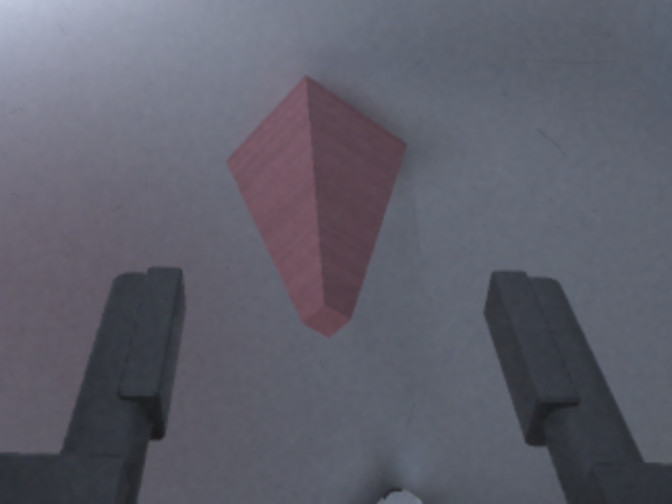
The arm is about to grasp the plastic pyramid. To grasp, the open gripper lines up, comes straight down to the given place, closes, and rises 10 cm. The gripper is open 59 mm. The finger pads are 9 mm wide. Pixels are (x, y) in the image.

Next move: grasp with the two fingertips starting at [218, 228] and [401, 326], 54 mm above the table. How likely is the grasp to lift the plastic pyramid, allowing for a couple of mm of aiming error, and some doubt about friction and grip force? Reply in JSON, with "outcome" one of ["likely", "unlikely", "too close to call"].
{"outcome": "likely"}
